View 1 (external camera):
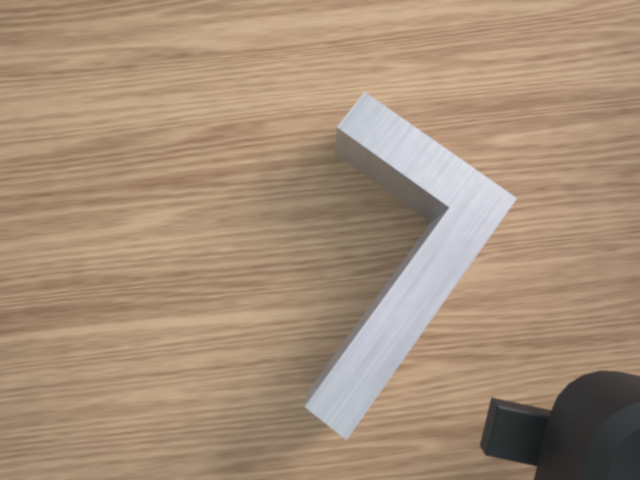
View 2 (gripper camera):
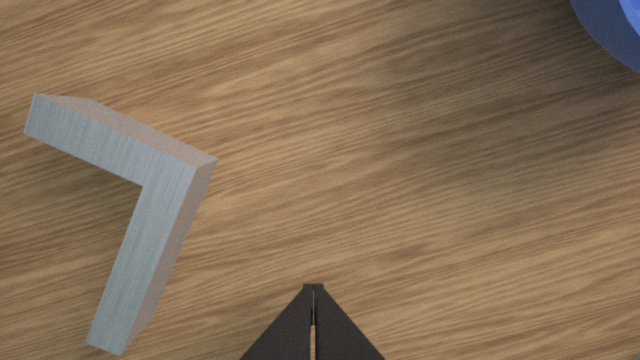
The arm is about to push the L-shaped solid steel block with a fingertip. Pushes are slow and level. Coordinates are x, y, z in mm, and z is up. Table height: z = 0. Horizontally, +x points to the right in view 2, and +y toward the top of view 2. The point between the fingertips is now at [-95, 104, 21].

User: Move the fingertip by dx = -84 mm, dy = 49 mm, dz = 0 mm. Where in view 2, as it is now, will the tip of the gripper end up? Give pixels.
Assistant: [136, 202]

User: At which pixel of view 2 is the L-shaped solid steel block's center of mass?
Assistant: [142, 213]

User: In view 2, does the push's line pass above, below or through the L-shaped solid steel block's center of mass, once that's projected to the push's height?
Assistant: Above it

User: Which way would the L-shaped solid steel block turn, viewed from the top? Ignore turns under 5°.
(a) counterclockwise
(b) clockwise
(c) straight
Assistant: a
